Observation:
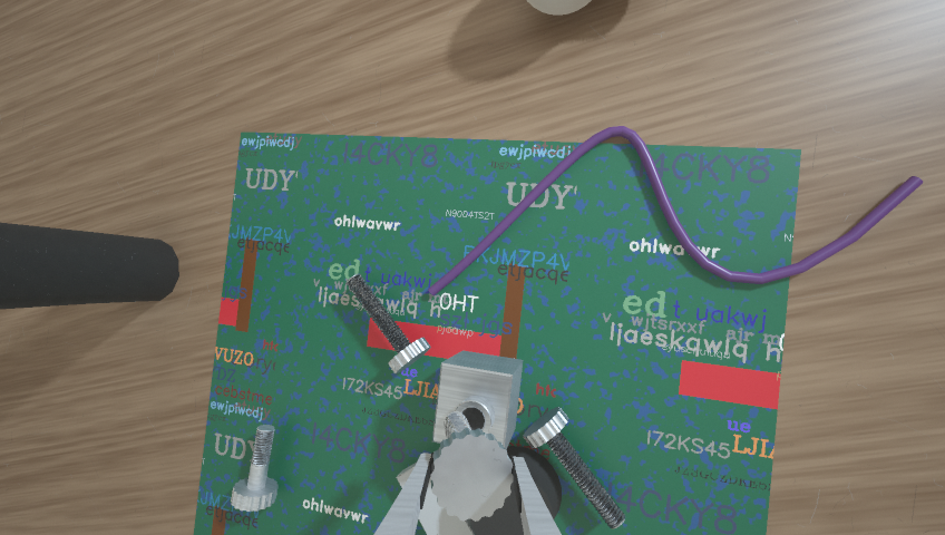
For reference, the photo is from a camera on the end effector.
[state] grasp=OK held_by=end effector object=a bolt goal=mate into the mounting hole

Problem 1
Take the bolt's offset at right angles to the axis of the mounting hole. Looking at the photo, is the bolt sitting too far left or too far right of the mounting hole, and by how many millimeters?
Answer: Too far left, 6 mm
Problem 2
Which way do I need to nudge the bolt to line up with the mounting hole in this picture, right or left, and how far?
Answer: Right, 6 mm
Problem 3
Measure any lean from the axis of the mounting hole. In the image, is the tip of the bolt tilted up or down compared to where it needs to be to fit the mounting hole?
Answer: down
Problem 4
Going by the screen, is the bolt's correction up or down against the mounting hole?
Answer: The correction is down on the screen.
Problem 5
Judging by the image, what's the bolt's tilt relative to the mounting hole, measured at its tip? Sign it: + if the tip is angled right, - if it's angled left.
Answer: -20°
